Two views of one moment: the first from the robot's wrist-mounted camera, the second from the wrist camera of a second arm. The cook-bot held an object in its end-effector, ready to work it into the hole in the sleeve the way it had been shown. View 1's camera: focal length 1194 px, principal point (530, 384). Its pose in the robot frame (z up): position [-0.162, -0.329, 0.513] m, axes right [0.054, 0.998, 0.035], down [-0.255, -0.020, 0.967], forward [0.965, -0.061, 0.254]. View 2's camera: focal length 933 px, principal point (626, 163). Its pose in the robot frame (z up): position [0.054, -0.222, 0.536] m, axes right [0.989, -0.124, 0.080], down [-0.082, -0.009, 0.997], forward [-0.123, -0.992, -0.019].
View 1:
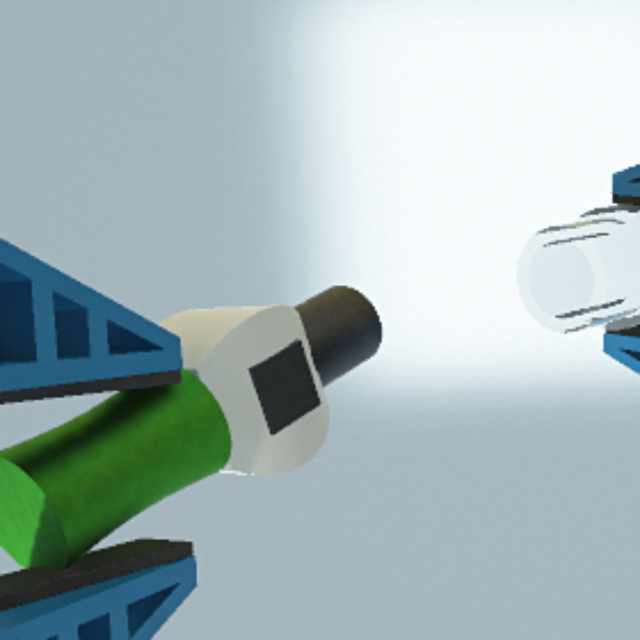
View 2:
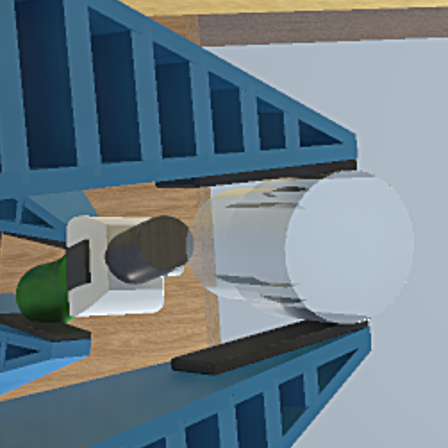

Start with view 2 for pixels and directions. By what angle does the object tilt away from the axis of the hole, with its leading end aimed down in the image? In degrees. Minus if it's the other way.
-13
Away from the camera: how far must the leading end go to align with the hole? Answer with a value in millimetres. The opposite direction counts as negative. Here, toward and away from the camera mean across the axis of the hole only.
-6
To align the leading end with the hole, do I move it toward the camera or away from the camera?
Toward
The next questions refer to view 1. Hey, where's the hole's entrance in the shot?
(560, 279)
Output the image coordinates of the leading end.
(352, 321)
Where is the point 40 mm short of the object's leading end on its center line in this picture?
(53, 497)
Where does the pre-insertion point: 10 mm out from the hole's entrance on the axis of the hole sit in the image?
(516, 289)
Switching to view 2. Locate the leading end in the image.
(167, 242)
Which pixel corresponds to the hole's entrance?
(240, 243)
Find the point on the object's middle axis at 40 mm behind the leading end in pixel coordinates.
(59, 290)
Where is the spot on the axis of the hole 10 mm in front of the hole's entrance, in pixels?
(201, 242)
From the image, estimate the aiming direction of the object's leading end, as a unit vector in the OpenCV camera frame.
[0.77, -0.27, -0.58]
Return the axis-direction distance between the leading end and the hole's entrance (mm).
33 mm
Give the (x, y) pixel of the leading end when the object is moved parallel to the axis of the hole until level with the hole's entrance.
(284, 246)
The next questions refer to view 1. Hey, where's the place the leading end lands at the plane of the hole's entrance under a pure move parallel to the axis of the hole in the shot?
(521, 284)
